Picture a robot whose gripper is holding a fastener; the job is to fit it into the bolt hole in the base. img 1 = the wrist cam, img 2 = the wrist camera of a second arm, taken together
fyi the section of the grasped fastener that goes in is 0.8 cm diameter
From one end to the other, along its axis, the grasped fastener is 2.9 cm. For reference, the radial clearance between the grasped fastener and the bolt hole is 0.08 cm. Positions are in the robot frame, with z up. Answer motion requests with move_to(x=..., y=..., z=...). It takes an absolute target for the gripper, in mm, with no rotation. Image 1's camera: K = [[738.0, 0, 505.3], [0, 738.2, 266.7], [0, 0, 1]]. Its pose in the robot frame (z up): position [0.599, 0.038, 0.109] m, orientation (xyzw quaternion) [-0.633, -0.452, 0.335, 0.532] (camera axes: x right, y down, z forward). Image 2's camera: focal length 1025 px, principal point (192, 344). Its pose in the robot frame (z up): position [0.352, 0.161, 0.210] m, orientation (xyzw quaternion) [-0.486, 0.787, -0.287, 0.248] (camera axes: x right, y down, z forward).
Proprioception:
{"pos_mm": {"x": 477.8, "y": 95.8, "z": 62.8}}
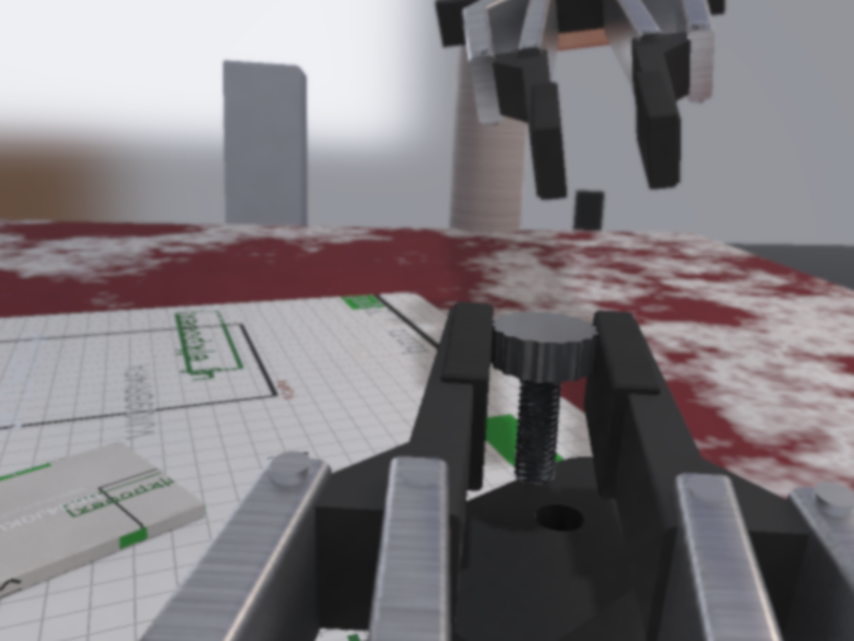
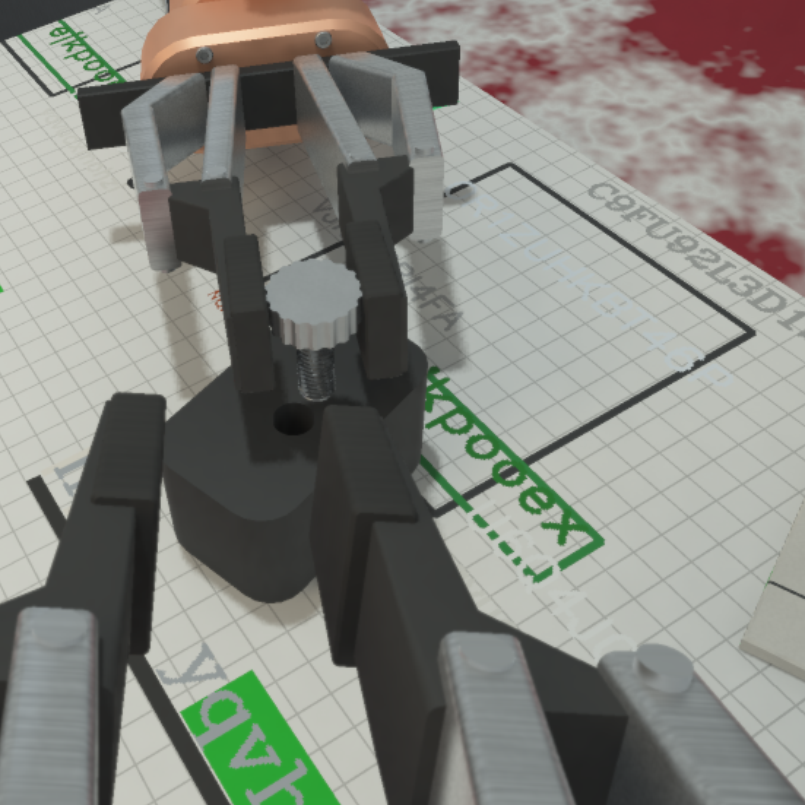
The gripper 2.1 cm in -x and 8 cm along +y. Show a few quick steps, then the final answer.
Now at {"x": 477.8, "y": 95.8, "z": 62.8}
Move by {"x": -21.0, "y": 80.0, "z": 0.0}
x: 477.8 - 21.0 = 456.8
y: 95.8 + 80.0 = 175.8
z: 62.8 + 0.0 = 62.8
Final answer: move_to(x=456.8, y=175.8, z=62.8)

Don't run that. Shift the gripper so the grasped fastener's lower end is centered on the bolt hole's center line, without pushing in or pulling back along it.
move_to(x=479.3, y=101.1, z=62.8)
